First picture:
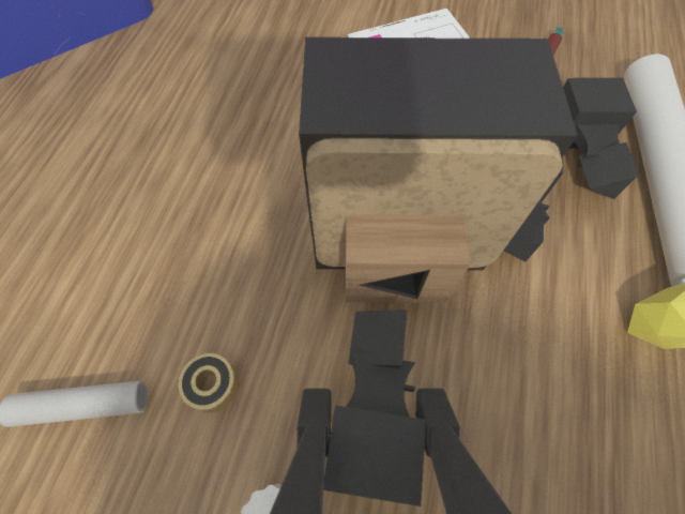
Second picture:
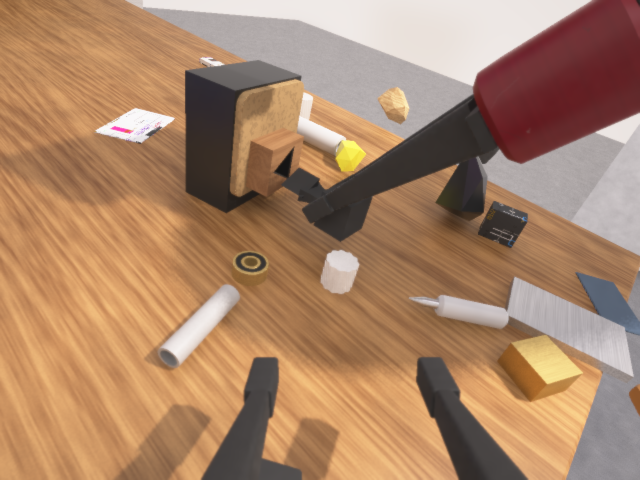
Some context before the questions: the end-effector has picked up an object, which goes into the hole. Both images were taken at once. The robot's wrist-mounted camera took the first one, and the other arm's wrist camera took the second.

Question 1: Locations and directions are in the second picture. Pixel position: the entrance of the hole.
[285, 166]
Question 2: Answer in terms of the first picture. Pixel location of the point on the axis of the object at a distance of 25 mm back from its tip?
[379, 387]
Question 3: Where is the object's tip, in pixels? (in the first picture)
[386, 315]
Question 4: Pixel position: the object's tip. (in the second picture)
[291, 181]
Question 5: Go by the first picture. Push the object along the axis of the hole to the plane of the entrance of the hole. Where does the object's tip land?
[385, 292]
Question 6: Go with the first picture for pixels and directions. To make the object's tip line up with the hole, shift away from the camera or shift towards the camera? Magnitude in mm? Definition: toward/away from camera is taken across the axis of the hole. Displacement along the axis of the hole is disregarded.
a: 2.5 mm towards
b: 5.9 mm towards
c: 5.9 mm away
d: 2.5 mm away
b
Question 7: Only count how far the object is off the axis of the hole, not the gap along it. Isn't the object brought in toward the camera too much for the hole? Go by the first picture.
No
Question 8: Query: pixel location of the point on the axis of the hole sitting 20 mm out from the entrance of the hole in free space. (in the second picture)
[309, 176]
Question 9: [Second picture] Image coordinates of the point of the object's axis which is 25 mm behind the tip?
[318, 197]
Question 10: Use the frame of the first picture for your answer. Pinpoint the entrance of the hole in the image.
[401, 285]
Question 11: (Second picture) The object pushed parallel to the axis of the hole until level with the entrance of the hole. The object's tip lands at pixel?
[280, 176]
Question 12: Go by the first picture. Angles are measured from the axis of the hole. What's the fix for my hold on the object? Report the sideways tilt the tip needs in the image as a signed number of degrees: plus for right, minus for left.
-7.9°
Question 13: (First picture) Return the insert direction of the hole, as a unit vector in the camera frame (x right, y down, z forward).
[0.01, -0.90, 0.45]
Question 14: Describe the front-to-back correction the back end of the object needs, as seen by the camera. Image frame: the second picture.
Leaning away from the camera
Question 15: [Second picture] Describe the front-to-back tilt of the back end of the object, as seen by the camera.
Leaning toward the camera
